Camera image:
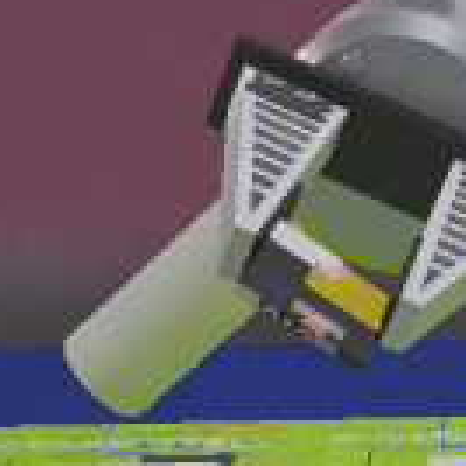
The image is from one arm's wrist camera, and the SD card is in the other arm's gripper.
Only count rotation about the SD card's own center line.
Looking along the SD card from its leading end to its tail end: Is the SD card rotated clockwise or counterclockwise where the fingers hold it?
Clockwise

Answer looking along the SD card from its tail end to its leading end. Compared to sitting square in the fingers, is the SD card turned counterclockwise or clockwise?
Counterclockwise

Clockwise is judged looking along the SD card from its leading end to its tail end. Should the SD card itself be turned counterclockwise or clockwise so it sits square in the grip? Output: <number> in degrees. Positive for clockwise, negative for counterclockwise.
-11.0

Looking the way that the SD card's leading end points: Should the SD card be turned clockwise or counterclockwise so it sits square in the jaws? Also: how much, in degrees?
Clockwise, 11.0°
